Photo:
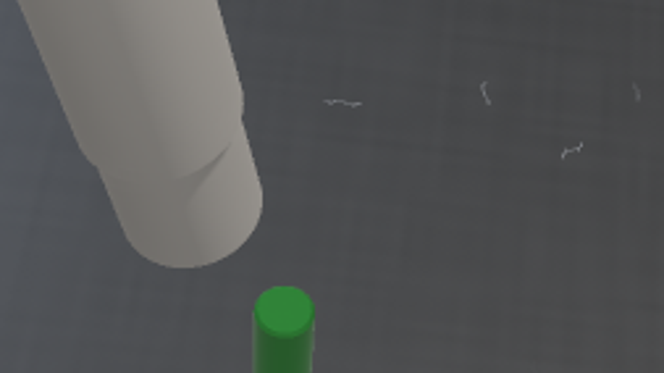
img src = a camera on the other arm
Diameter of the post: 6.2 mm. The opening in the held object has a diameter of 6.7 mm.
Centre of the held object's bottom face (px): (191, 206)
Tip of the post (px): (284, 309)
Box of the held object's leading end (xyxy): [121, 146, 262, 269]
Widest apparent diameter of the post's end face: 61 px
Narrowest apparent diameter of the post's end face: 52 px
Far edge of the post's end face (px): (284, 283)
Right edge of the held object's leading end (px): (262, 201)
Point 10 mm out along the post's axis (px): (287, 253)
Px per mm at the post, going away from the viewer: 8.4
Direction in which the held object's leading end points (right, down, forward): [0.10, 0.55, 0.83]
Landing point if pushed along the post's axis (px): (194, 294)
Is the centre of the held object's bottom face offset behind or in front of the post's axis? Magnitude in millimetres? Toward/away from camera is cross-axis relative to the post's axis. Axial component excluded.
Behind, 2 mm
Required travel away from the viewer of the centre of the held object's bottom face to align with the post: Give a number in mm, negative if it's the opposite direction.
-2
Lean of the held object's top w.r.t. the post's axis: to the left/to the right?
Left
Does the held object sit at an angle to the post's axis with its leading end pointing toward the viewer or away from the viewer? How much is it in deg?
Away, 4°
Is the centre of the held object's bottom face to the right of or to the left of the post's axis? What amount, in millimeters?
Left, 9 mm
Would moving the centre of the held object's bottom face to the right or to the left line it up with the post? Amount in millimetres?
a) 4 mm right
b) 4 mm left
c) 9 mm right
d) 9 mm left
c
